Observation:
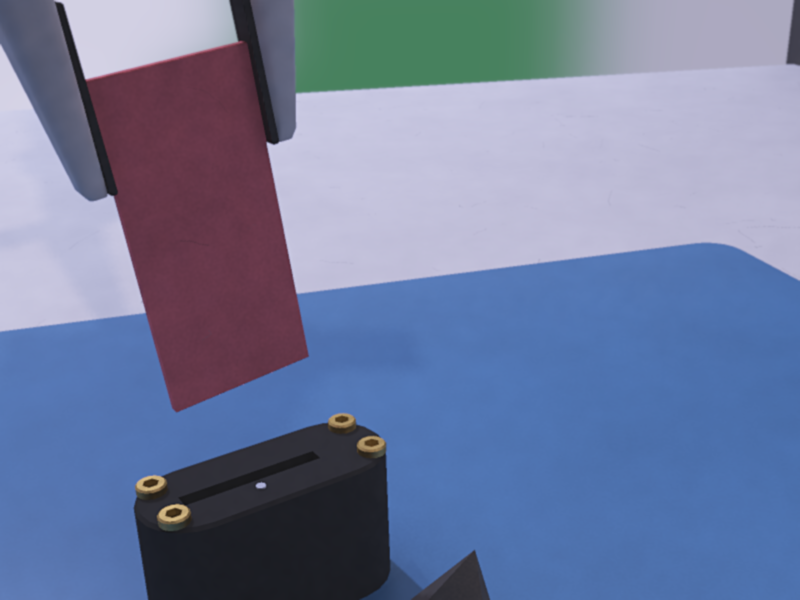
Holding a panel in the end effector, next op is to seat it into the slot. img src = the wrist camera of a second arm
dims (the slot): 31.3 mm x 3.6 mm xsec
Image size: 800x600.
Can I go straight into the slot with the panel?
Not yet. Swing the panel's rear end 7° right and 3° away from the camera, pivoting on its lower end. Then guide it straight in.
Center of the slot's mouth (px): [251, 477]
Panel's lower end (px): [242, 382]
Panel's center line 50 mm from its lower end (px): [186, 145]
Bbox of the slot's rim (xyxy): [178, 451, 320, 505]
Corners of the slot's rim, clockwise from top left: [178, 497], [312, 451], [320, 458], [184, 505]
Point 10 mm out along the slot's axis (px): [247, 436]
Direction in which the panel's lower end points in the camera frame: [0.13, 0.89, 0.44]
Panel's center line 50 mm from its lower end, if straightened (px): [218, 138]
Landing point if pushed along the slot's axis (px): [252, 477]
